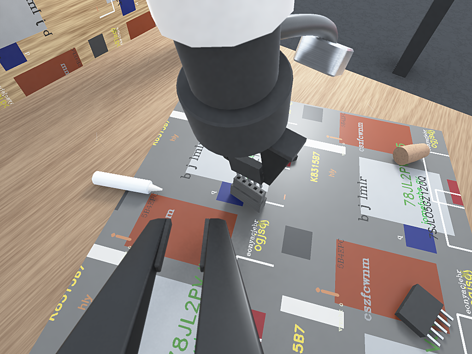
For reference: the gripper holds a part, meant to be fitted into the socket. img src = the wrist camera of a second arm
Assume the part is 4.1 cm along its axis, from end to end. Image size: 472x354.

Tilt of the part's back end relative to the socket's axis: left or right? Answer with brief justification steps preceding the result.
Lower end at [249, 181]
30 mm back along its center line: [246, 165]
If it were straight, that would be at [252, 165]
The difference has a component of 5.7 px left
At about 0.94 px/mm, that's 5.7 / 0.94 = 6.1 mm
Its back end leans asin(6.1 / 30) = 12° that way, so its lower end points right
=> Left

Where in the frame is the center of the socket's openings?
[249, 184]

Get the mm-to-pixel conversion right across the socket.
0.9

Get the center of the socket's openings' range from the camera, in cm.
31.5 cm

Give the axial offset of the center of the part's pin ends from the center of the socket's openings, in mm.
4.0 mm

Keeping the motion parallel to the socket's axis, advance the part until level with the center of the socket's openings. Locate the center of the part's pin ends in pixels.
[249, 183]

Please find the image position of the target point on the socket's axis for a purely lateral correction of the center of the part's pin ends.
[250, 182]
